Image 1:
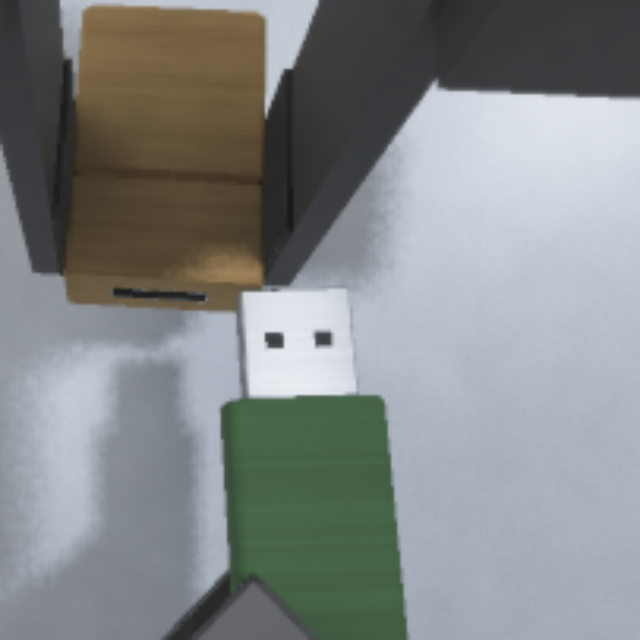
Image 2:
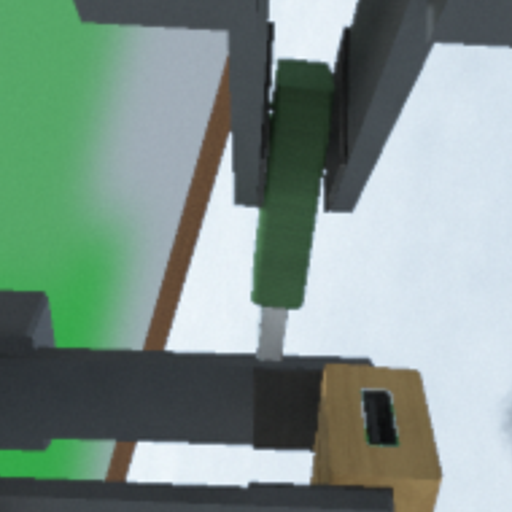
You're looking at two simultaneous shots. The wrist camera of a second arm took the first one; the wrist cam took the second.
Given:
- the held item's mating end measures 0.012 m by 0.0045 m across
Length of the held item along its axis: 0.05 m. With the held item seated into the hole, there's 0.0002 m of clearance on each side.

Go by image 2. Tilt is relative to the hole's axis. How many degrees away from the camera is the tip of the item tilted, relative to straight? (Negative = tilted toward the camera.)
-6°
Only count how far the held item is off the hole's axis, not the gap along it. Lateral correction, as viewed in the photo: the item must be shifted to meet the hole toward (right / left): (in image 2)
Right
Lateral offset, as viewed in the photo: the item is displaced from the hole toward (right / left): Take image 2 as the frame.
Left
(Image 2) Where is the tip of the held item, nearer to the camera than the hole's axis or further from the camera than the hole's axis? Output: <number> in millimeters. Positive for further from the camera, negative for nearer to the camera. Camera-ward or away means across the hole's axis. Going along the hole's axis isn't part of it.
11.2
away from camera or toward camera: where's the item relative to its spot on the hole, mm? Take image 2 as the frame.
away from camera, 11.2 mm
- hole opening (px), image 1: (159, 294)
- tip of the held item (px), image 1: (290, 291)
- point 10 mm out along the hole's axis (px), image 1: (155, 369)
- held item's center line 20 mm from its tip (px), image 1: (304, 474)
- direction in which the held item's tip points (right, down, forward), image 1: [-0.03, -0.98, 0.21]
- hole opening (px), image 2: (379, 417)
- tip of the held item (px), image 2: (269, 340)
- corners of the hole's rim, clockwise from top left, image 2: (361, 389), (389, 391), (398, 446), (368, 444)
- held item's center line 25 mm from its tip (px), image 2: (285, 217)
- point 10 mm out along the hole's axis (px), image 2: (387, 372)
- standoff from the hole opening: 3.2 mm
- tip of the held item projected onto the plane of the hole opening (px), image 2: (268, 354)
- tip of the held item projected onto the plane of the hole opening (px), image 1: (291, 264)
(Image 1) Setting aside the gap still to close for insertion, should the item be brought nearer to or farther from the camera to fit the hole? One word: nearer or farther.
farther
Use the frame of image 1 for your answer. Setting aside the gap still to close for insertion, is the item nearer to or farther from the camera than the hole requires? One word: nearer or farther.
nearer
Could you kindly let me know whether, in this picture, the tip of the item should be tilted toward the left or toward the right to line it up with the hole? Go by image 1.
The tip should be tilted toward the right.
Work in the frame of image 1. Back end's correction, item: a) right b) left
b
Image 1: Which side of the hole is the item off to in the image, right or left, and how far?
Right, 15.8 mm
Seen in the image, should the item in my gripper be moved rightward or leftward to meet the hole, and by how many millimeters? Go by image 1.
Leftward, 15.8 mm
